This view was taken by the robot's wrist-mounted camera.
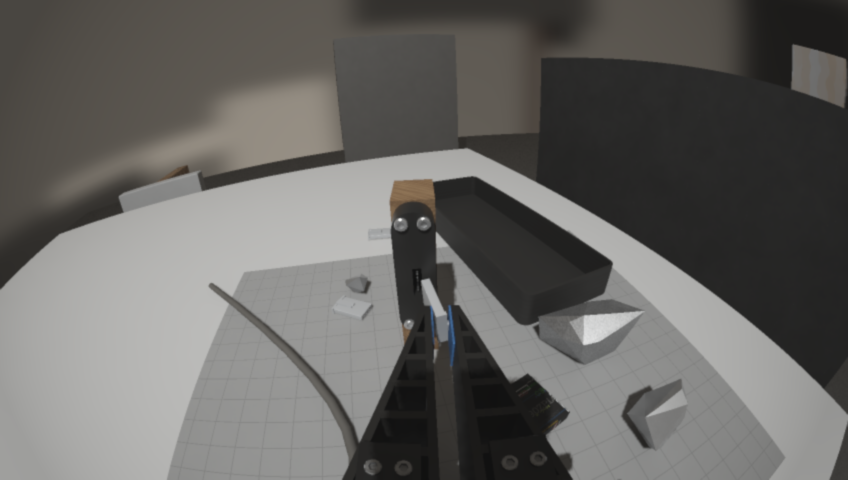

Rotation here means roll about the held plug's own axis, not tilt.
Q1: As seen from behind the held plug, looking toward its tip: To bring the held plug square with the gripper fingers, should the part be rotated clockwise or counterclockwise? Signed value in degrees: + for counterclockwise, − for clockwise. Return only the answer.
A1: -6
